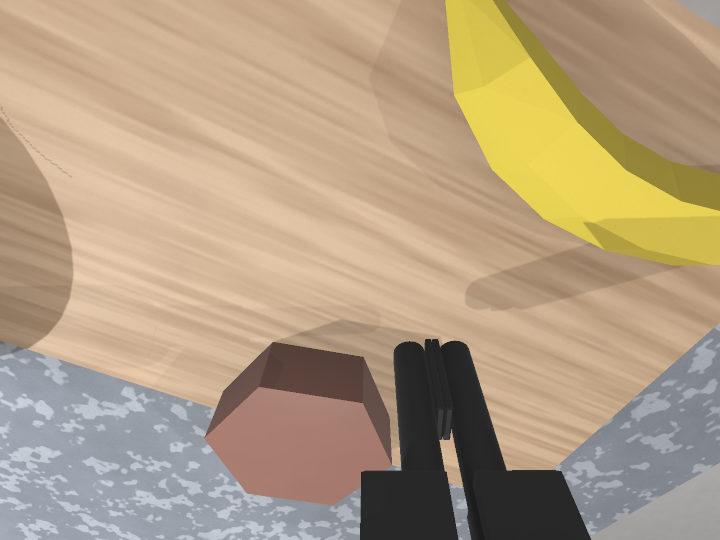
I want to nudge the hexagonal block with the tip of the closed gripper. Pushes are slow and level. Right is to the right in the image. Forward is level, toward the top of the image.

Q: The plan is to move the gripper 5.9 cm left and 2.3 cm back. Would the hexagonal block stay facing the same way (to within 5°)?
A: No.
